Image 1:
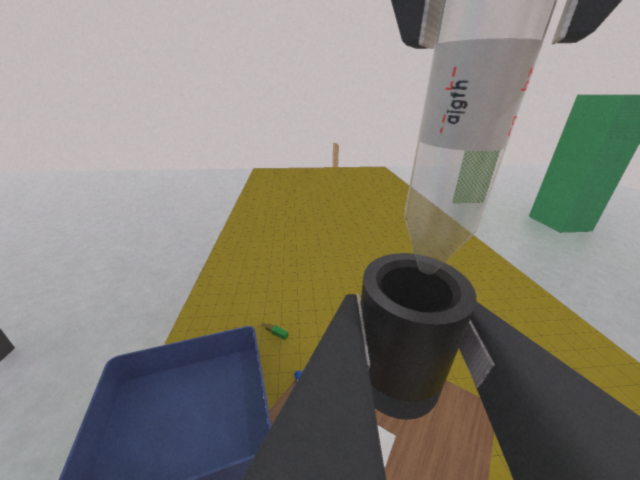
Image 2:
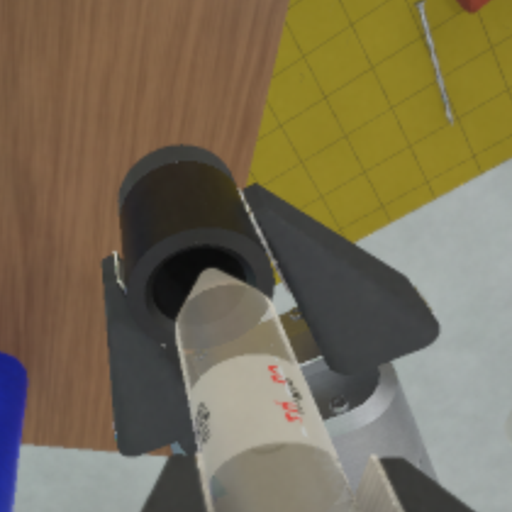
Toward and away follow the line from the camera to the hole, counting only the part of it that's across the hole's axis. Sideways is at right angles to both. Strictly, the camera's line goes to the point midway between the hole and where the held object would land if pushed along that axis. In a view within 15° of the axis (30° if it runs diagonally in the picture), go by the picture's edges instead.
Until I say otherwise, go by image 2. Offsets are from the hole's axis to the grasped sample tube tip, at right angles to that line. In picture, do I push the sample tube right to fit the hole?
No
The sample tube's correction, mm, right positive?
-3.3 mm
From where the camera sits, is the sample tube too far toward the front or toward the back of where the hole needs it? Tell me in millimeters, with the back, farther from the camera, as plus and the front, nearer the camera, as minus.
-4.9 mm
